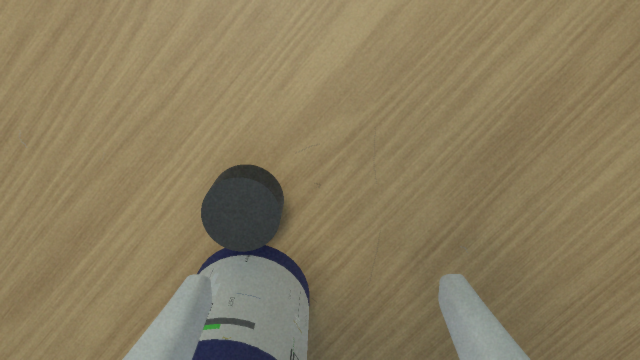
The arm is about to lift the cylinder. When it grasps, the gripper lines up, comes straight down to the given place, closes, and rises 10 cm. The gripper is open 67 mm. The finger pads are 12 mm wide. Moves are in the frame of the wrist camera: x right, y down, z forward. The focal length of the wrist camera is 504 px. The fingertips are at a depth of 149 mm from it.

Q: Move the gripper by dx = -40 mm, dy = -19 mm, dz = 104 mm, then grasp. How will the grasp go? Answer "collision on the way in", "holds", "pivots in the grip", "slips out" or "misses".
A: holds
